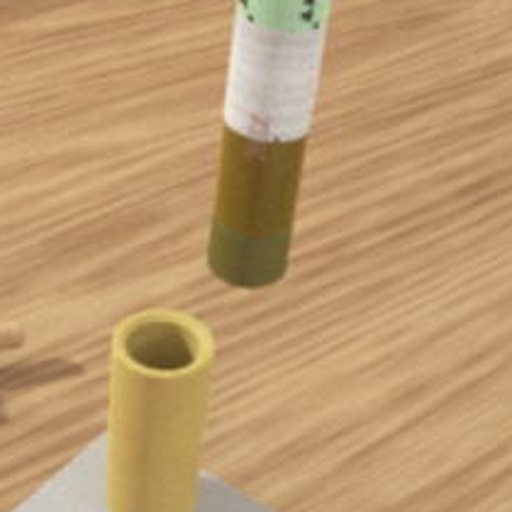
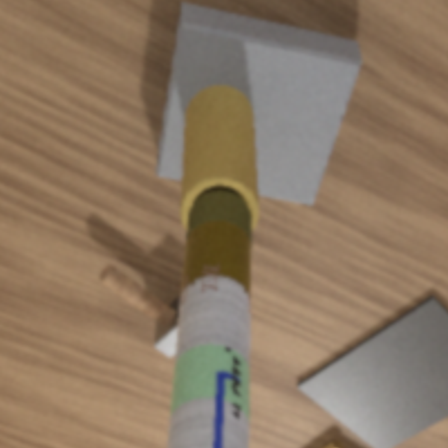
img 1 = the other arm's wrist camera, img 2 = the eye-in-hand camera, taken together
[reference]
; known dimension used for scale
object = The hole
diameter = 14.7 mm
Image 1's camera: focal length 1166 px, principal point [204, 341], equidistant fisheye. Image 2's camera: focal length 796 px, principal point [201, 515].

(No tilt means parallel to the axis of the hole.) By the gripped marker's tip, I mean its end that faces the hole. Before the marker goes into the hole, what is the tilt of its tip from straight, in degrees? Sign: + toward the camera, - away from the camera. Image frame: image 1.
+2°
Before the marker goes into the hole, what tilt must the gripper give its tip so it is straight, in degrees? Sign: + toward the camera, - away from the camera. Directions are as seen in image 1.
-2°
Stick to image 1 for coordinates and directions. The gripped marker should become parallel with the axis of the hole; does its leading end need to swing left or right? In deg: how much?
right, 1 degree
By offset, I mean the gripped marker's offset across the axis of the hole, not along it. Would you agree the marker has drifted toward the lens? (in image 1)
Yes
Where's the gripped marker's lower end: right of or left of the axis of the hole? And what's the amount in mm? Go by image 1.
right, 13.6 mm
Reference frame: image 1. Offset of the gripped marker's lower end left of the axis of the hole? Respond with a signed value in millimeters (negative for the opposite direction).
-13.6
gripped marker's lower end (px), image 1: [245, 268]
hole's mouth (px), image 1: [163, 341]
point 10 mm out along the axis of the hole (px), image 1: [167, 301]
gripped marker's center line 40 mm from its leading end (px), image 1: [275, 64]
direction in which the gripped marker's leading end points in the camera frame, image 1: [-0.10, 0.77, 0.63]
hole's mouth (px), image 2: [219, 214]
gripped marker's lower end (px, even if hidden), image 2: [219, 217]
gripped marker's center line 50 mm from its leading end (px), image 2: [211, 377]
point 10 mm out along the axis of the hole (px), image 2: [219, 237]
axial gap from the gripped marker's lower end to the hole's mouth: 23.2 mm
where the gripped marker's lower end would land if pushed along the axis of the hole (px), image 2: [219, 160]
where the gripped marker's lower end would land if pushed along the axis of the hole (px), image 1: [232, 365]
